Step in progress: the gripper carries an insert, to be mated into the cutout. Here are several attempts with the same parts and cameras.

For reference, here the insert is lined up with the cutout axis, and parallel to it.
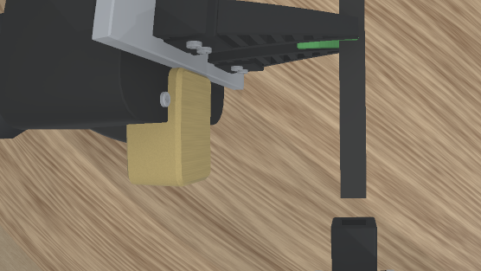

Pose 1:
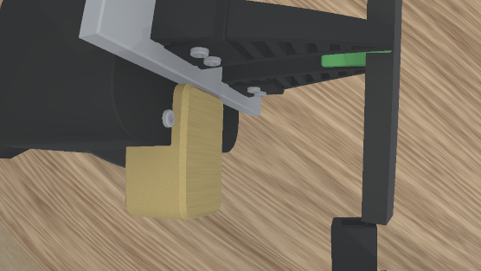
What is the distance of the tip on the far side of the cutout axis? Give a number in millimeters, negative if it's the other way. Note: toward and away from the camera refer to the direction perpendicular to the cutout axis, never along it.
-3.0
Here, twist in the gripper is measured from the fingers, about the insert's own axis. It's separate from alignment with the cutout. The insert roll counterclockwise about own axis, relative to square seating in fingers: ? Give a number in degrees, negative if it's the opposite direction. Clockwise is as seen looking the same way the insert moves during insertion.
-17
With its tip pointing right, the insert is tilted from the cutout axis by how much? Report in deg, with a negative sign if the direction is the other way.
-2
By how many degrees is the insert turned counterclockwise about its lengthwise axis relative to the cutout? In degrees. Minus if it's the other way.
-21
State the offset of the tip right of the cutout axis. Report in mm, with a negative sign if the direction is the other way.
8.1
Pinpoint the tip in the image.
(377, 218)
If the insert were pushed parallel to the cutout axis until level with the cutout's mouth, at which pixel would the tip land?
(377, 223)

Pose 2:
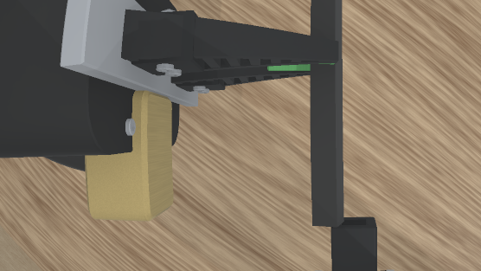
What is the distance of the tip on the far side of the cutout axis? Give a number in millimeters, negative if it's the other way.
-2.6
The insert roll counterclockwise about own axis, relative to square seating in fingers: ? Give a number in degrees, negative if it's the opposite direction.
-26
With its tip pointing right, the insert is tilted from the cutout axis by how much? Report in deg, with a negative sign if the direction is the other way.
0
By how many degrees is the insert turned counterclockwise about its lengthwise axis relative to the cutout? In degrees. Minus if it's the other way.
-14
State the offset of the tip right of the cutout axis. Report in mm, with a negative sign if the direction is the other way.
-8.7
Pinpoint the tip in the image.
(328, 223)
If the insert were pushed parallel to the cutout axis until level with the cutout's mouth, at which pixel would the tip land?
(328, 223)

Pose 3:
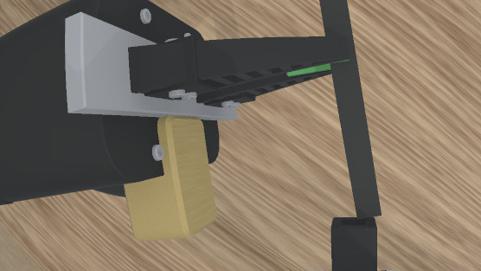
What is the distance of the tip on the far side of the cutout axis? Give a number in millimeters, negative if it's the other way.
4.6
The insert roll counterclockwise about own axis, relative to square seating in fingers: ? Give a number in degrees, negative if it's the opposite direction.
-1
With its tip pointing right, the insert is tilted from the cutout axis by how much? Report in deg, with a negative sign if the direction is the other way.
9
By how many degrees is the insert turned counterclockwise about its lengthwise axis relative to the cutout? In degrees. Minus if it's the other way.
0
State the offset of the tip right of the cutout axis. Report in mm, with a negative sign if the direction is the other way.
5.3
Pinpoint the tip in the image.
(368, 212)
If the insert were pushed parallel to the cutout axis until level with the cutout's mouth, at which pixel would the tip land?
(368, 218)

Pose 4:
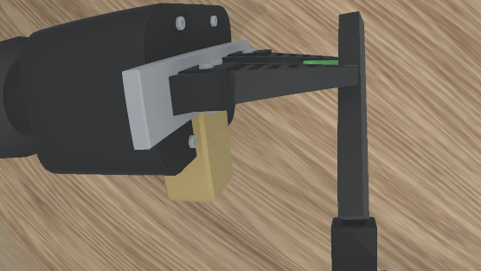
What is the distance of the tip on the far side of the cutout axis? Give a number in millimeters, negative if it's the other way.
-5.1
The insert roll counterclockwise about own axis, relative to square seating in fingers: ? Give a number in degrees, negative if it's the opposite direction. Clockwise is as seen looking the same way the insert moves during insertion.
-15
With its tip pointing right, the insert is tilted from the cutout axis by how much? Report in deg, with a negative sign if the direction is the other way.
0
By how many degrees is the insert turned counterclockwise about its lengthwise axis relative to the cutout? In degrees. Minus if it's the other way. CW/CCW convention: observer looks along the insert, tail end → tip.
-15
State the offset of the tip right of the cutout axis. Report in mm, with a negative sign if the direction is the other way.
0.0
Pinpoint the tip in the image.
(353, 218)
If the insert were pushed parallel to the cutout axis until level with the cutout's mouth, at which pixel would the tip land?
(353, 225)

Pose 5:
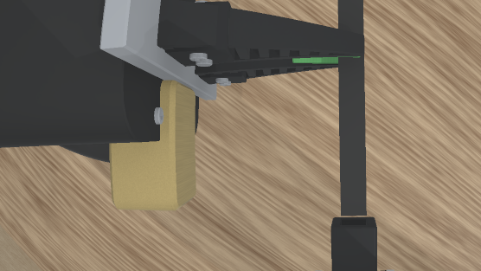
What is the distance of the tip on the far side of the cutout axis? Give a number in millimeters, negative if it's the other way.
-0.1
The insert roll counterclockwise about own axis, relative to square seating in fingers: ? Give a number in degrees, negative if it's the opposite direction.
-12
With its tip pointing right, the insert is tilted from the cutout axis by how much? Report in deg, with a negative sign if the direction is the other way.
0
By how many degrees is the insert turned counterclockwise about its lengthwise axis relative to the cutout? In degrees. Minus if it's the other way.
0
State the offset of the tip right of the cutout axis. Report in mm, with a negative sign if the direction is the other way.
0.0
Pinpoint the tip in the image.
(353, 213)
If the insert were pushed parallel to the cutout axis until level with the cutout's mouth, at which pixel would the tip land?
(353, 221)

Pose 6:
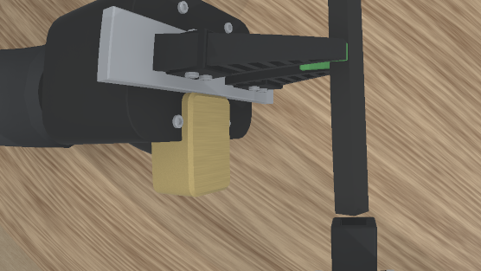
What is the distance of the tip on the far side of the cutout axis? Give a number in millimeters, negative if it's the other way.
3.7
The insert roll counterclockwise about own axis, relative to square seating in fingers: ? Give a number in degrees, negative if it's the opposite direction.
-23
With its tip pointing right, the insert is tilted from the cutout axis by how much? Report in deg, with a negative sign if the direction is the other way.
2
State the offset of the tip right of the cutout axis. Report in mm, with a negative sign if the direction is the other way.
-0.6
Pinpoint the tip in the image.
(352, 212)
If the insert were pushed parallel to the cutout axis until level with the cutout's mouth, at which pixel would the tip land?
(352, 219)

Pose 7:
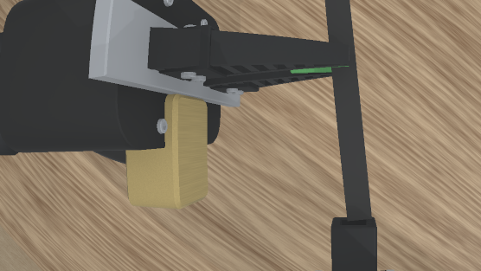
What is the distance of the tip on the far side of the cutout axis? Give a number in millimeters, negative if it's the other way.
4.6
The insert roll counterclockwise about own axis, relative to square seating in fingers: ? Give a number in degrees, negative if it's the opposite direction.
-2
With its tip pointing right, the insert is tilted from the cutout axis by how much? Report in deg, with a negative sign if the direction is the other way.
5
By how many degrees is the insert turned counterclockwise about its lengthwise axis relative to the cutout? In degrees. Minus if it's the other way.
-2
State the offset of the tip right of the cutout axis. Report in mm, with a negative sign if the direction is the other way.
2.1
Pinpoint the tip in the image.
(359, 216)
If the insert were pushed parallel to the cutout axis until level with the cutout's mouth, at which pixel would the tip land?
(359, 218)
